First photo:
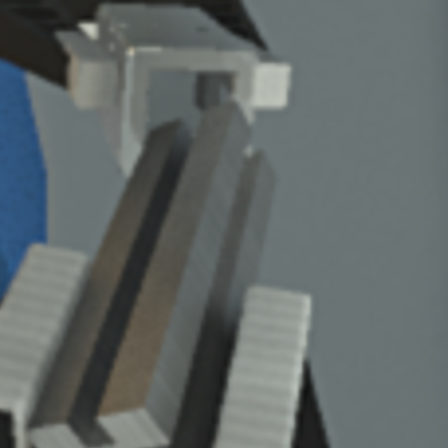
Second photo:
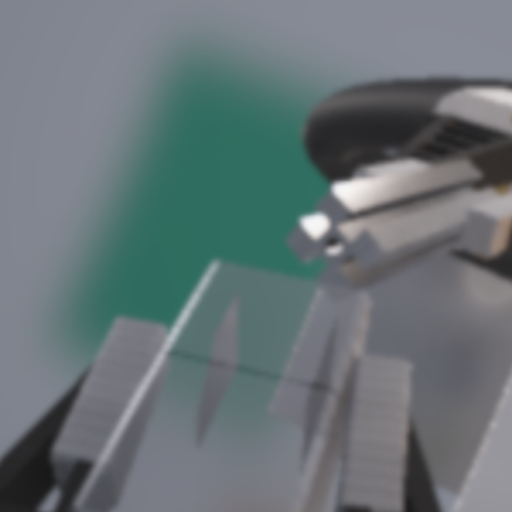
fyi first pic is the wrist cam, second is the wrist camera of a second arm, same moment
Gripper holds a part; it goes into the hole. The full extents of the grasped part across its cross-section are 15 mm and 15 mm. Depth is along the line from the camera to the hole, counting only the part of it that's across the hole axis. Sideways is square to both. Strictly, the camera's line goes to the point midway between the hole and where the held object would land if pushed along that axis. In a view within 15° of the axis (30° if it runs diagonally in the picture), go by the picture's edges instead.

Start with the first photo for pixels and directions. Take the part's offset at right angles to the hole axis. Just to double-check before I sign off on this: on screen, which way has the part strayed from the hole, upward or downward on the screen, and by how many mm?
Upward, 1.2 mm
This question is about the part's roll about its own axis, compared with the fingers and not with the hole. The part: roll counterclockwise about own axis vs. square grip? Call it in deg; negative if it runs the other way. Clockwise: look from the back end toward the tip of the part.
+31.4
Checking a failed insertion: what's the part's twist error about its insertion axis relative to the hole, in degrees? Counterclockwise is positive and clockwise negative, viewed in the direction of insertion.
31.4°
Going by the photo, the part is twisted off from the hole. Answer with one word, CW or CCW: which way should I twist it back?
CW
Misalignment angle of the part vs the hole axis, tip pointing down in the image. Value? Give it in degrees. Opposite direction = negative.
-13.2
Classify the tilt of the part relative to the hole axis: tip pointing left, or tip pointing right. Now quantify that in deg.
Right, 23.2°
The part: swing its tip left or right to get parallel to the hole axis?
Left
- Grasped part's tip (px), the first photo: (214, 153)
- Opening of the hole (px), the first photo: (189, 114)
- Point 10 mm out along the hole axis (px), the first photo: (200, 130)
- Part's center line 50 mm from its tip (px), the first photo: (142, 386)
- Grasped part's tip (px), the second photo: (333, 245)
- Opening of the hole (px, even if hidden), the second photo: (286, 338)
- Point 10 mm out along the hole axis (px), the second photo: (302, 301)
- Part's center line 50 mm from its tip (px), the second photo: (446, 208)
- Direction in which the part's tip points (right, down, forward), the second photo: [-0.44, 0.13, -0.89]
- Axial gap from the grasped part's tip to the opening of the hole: 26.3 mm
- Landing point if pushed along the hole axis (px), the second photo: (296, 335)
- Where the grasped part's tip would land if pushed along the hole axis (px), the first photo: (181, 108)
